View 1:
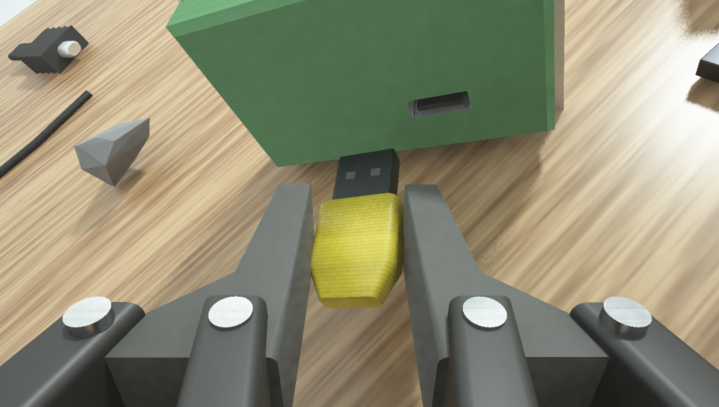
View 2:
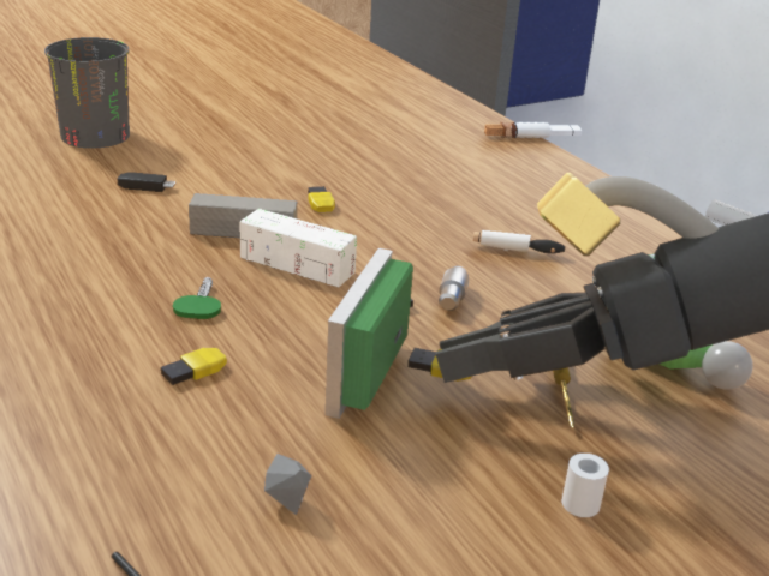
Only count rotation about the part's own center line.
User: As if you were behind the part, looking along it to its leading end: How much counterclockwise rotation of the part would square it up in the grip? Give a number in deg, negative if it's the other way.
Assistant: -21
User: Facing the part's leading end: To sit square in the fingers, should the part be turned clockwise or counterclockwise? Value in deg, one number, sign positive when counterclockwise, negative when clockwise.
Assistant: +21
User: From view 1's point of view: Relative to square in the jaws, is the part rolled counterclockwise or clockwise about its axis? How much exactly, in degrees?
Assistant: 21° counterclockwise
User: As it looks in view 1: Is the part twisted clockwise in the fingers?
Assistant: No
